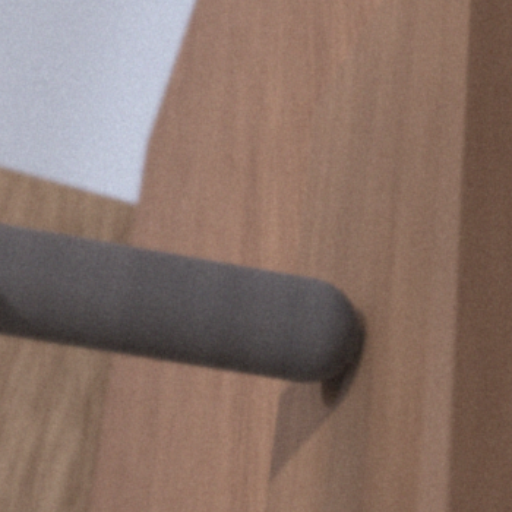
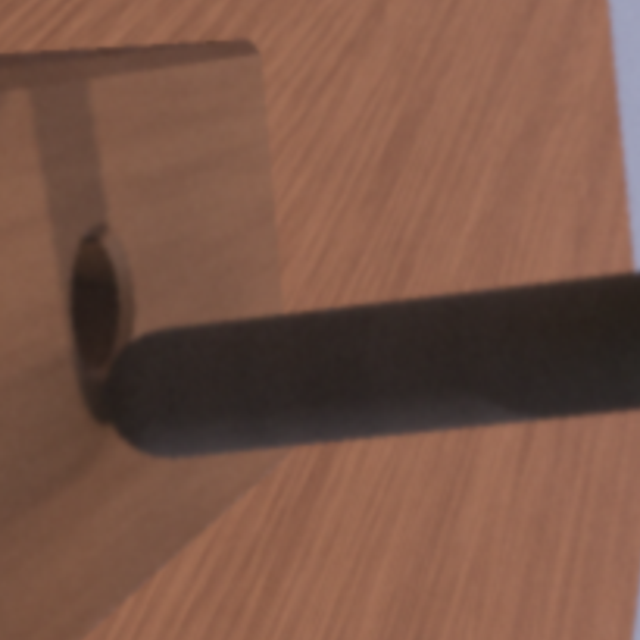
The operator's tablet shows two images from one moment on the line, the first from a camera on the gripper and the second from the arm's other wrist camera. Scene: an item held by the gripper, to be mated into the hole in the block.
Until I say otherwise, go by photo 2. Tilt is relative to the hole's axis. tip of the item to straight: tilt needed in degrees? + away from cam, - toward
-4°
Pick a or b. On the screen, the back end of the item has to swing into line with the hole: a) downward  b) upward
a
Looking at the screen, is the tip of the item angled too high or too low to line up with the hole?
Too low
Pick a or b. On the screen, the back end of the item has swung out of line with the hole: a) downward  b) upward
b
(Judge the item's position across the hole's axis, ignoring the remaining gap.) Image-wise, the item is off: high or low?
Low
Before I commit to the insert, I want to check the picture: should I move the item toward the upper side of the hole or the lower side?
Move it toward the upper side in the picture.
